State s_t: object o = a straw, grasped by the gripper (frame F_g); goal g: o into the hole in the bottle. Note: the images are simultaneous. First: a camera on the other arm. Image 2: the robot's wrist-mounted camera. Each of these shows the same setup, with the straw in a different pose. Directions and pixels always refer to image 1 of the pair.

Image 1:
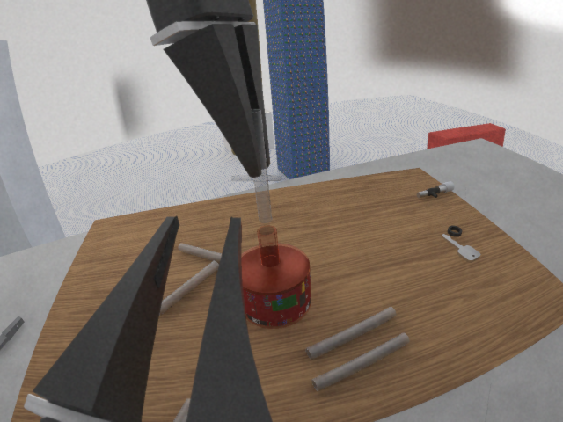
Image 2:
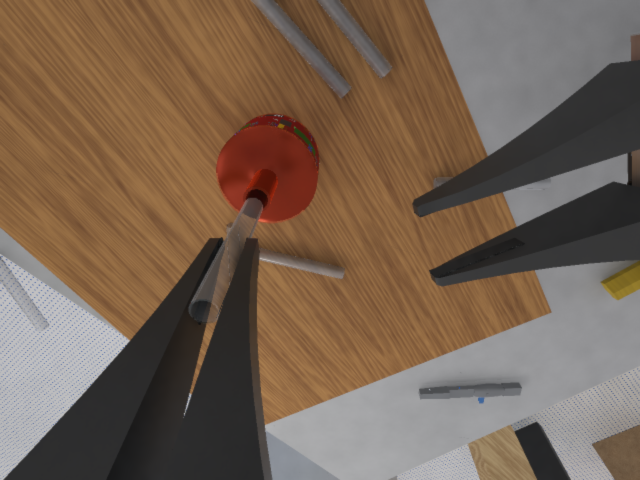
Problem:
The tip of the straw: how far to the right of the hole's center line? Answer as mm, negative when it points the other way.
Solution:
0.0
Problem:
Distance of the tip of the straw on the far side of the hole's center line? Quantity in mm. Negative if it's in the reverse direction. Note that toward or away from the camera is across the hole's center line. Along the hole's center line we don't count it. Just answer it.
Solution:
0.0
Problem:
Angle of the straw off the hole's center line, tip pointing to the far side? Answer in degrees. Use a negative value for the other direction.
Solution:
0
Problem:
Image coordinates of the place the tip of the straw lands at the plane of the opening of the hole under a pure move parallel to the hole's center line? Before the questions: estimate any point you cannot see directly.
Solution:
[266, 230]

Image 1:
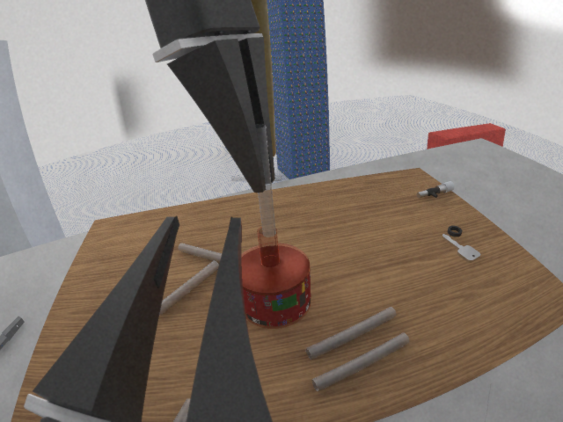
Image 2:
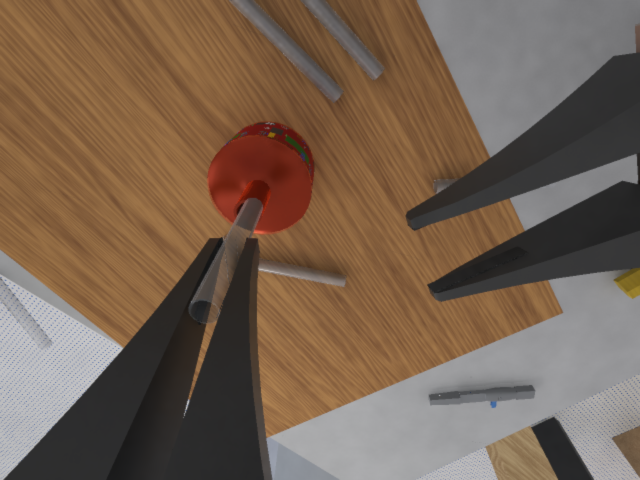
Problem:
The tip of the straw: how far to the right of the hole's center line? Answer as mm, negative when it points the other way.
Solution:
+1.8
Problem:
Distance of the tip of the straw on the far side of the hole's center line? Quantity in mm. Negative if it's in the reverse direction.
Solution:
-4.7
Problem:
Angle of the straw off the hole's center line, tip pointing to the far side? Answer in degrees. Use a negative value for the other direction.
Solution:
0
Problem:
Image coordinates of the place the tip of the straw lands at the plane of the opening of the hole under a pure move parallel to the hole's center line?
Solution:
[269, 233]

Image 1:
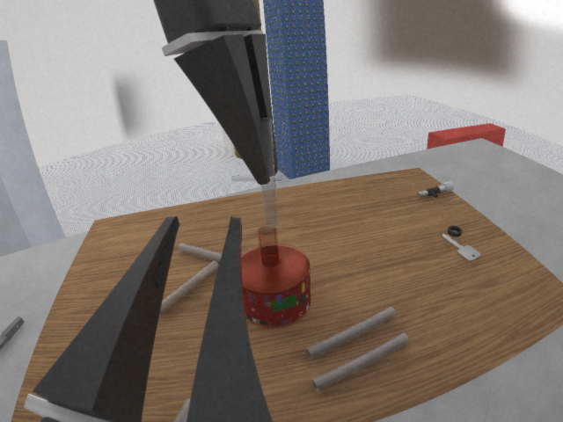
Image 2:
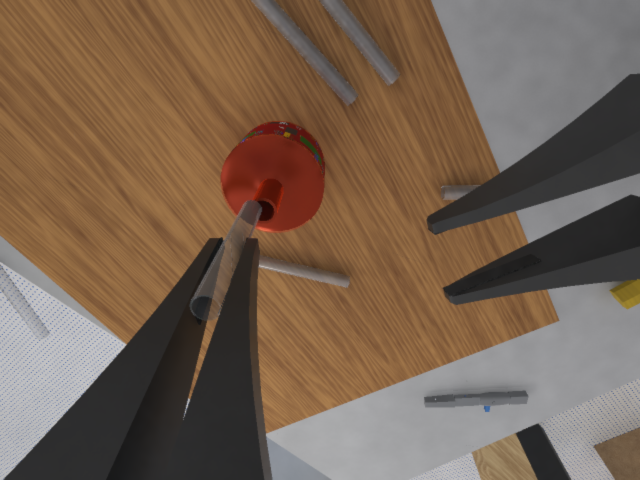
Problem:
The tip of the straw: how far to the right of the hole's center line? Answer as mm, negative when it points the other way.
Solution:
+4.3
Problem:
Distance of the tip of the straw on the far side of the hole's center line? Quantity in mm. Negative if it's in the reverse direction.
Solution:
+3.7
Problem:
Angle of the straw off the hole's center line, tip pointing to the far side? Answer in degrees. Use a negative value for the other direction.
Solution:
+2
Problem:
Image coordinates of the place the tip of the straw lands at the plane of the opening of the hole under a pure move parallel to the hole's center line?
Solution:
[272, 227]

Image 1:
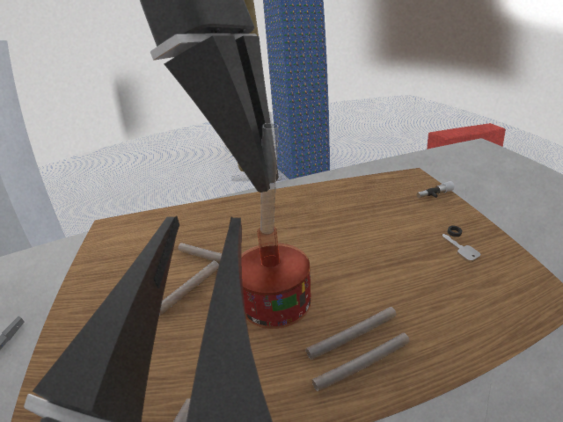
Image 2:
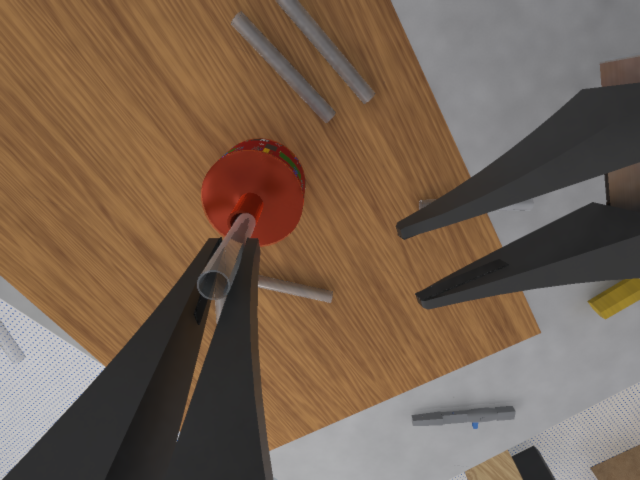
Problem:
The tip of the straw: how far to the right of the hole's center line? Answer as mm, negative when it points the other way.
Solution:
+0.4
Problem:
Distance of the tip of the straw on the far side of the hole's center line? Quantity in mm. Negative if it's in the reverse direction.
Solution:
-4.0
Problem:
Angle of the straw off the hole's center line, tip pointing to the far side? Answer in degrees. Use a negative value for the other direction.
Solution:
+8
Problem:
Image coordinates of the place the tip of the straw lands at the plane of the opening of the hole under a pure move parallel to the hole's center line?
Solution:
[267, 233]

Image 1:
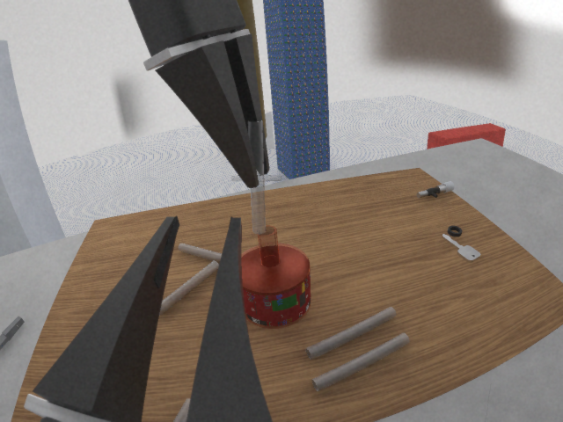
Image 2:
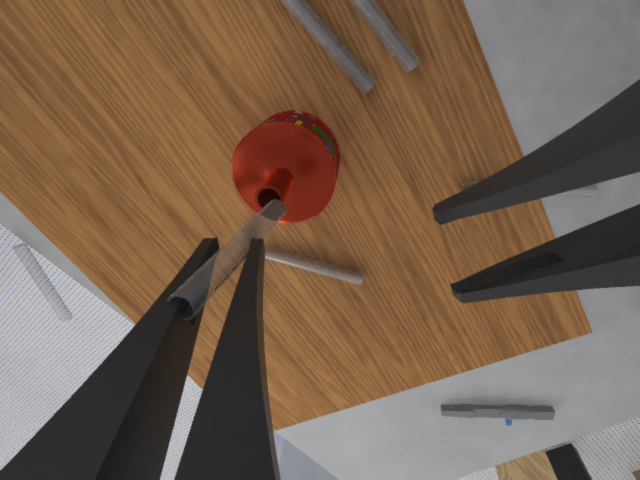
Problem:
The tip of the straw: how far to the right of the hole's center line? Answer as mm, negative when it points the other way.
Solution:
-5.9
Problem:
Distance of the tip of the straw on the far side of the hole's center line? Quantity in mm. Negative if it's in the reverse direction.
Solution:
-2.0
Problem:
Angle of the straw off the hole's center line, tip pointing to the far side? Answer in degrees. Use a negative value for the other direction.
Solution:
-8
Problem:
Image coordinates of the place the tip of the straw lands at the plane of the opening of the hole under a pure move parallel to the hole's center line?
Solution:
[259, 232]
